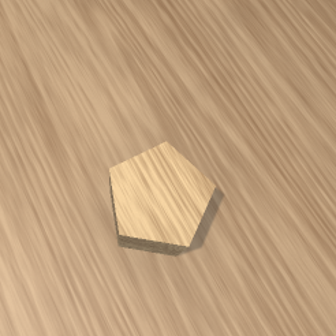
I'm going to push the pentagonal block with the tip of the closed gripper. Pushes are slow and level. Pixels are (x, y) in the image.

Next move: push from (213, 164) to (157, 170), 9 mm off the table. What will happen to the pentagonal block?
It slides, and turns counterclockwise by about 40° (seen from above).
